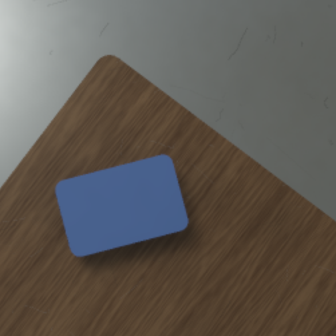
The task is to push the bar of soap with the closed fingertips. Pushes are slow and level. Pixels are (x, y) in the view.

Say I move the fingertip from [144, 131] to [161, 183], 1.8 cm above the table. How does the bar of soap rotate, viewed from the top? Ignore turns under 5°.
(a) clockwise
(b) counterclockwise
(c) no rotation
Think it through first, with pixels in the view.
In the view, it goes mostly down.
The center of mass is at [119, 205].
The push's line passes right of the center of mass.
Pushing down, right of the center of mass, turns it clockwise.
Answer: a
